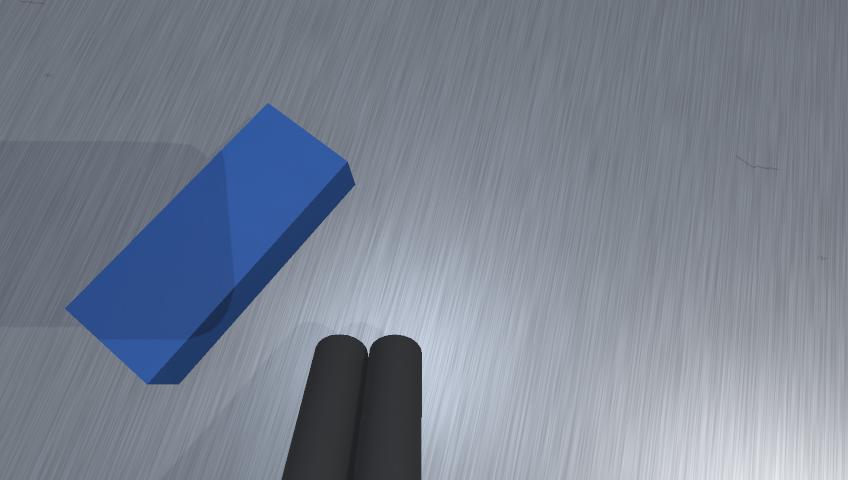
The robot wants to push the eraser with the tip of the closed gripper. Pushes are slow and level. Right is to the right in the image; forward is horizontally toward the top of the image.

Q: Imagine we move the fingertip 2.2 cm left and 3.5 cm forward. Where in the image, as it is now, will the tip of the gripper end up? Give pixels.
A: (270, 186)

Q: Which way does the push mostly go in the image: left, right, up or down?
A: up

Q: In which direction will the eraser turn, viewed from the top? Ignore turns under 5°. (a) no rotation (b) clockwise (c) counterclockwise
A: c
